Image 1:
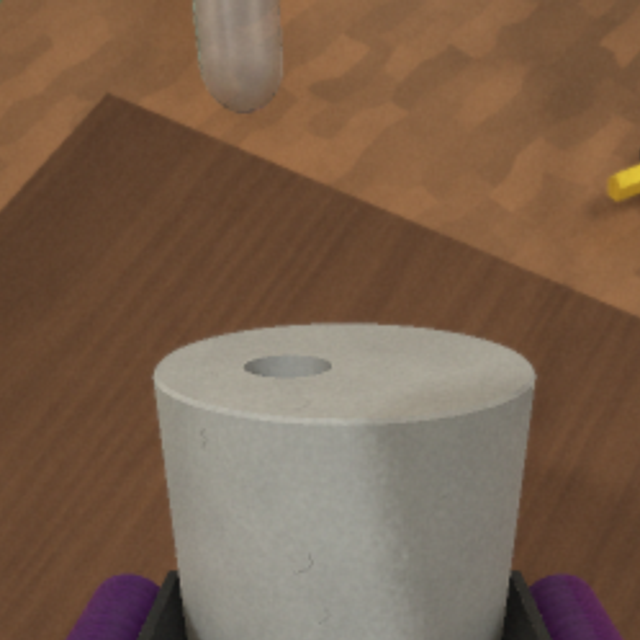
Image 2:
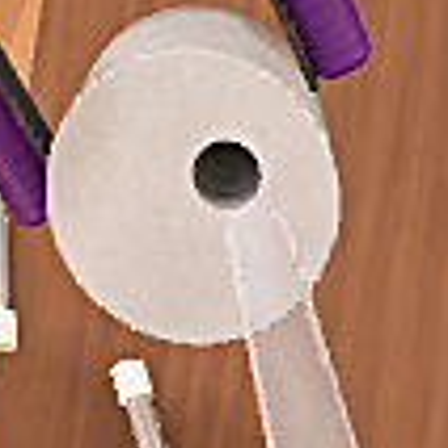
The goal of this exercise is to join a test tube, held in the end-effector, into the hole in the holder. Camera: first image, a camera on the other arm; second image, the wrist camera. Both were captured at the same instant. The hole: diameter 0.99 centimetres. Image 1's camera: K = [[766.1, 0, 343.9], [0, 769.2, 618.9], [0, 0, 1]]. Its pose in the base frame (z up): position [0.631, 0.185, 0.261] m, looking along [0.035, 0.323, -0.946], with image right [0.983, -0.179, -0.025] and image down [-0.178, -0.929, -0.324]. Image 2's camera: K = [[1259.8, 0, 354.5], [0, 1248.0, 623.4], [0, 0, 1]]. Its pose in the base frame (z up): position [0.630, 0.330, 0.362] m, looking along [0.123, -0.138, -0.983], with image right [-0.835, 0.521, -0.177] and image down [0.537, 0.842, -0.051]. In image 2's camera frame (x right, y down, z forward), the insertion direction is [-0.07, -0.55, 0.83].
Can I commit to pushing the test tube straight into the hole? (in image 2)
No. Tilt the test tube's back end 4 degrees to the left and 4 degrees toward the top of the picture, pivoting on its tip. Shift the test tube 3.9 mm to the left. Then guide it straight in.
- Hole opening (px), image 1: (287, 365)
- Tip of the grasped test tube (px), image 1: (245, 112)
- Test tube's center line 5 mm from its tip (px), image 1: (240, 49)
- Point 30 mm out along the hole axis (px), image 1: (275, 28)
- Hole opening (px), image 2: (226, 175)
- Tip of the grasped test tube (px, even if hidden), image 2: (255, 224)
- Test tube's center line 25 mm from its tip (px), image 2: (274, 299)
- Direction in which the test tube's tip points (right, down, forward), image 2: [-0.15, -0.60, 0.79]
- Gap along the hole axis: 23.7 mm
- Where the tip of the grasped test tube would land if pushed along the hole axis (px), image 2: (254, 178)
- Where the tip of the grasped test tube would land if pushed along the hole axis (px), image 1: (259, 361)

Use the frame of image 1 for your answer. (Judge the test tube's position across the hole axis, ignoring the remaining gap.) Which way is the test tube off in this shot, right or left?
It's off to the left.

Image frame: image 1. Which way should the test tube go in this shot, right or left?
It should go right.
